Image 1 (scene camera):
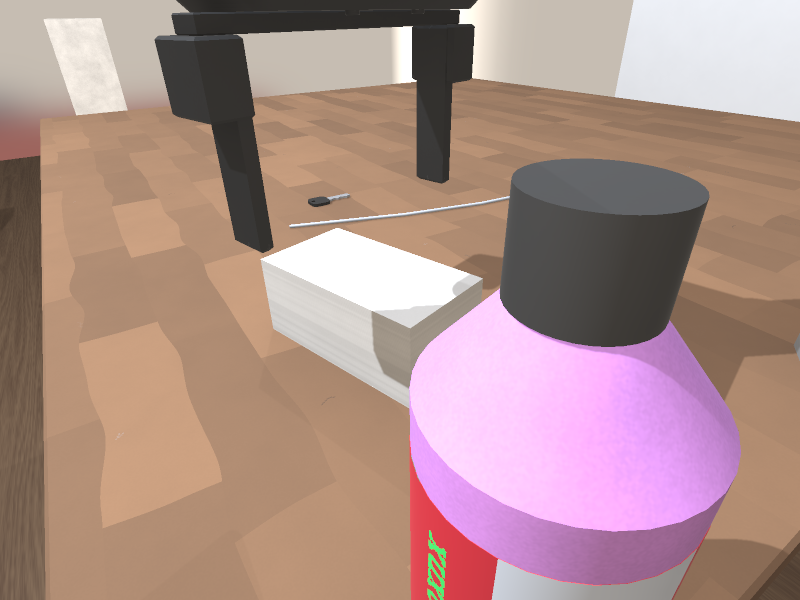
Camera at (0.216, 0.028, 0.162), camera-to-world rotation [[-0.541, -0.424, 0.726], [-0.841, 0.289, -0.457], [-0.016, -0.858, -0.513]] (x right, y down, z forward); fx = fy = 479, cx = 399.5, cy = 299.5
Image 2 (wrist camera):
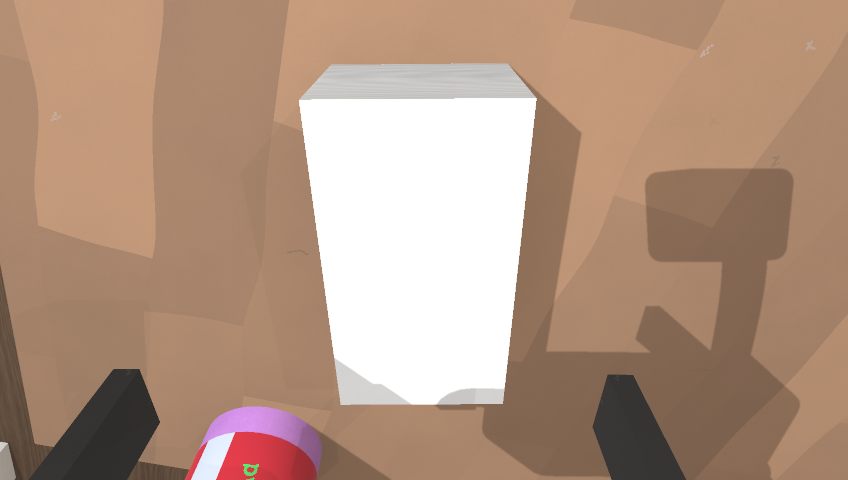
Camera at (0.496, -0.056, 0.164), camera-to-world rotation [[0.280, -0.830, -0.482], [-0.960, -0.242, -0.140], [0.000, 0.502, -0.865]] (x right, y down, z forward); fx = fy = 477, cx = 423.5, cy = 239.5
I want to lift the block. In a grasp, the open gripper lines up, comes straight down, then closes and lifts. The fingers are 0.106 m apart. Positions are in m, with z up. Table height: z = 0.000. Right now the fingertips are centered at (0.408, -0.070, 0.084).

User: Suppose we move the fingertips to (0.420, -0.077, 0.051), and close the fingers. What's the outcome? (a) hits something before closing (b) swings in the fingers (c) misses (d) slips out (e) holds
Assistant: c
